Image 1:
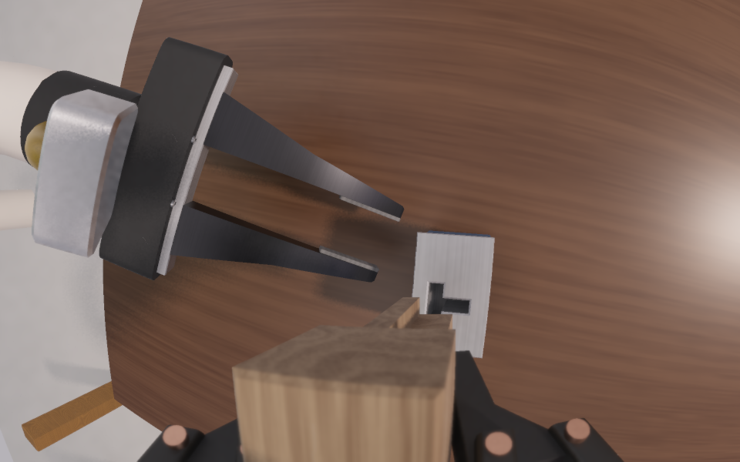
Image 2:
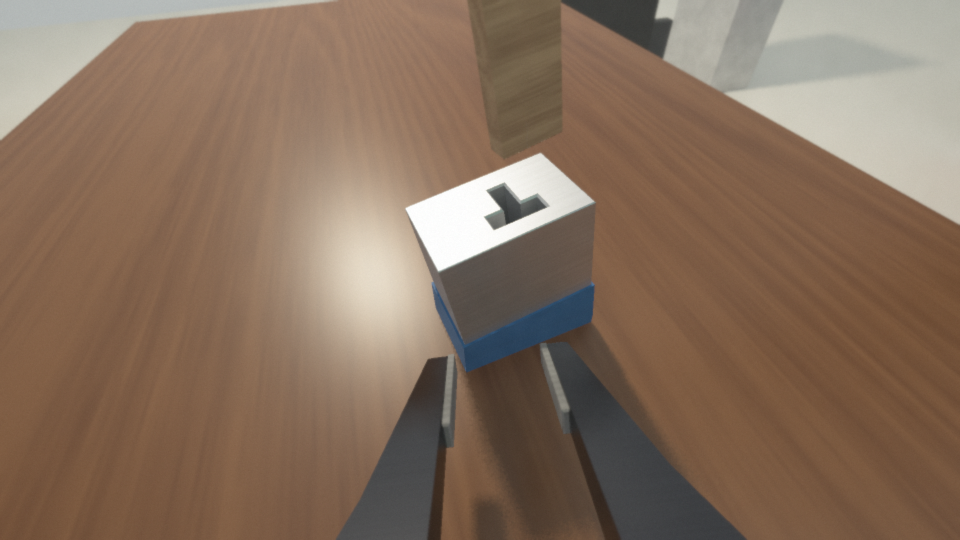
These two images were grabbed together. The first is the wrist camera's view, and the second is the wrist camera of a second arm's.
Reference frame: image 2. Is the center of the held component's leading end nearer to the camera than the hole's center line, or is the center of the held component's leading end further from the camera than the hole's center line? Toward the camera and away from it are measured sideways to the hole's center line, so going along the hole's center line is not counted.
Nearer

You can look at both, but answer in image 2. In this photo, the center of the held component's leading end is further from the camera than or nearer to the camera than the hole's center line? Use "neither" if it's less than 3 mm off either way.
Nearer

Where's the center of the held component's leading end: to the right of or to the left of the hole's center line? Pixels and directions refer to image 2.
Right

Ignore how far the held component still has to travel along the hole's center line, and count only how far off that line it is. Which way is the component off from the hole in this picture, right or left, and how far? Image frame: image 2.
Right, 4.8 mm

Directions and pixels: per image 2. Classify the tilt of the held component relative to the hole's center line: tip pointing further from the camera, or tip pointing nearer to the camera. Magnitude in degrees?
0 degrees

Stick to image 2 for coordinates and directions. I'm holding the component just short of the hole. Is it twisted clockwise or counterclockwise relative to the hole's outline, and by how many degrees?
Counterclockwise, 6 degrees.

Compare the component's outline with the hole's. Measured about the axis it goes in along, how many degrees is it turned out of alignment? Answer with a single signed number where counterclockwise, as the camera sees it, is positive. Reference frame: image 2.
+6 degrees
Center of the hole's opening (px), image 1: [447, 305]
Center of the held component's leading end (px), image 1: [427, 321]
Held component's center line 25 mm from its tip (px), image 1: [419, 336]
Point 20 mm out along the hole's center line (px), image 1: [445, 312]
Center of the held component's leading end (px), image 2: [514, 133]
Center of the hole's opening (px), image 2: [508, 201]
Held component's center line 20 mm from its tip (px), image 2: [506, 61]
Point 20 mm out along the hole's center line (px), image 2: [500, 151]
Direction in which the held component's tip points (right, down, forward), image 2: [0.16, 0.66, 0.74]
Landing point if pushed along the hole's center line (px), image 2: [523, 207]
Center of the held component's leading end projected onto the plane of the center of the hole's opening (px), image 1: [434, 310]

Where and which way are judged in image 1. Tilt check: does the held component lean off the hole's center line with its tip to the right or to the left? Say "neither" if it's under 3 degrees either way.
neither
